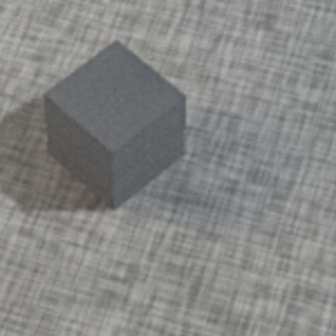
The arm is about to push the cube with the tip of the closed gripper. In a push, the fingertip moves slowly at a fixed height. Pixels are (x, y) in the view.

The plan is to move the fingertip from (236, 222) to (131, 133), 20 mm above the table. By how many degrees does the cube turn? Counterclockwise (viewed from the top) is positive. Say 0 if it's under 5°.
0
